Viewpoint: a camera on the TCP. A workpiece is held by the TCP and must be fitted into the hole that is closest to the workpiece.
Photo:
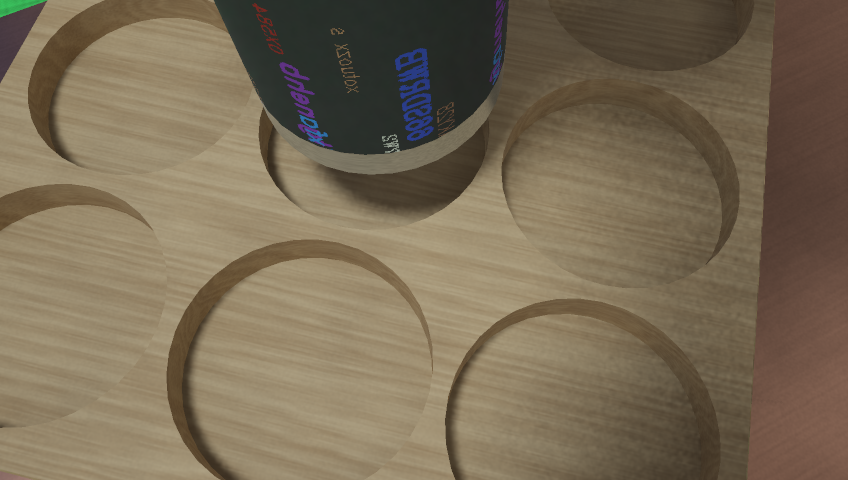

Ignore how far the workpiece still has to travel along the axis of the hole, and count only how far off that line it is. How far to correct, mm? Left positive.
2.9 mm

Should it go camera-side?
Yes.

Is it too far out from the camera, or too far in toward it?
Too far out from the camera, 2.8 mm.

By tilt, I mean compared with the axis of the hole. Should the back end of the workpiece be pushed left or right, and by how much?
Right, 4°
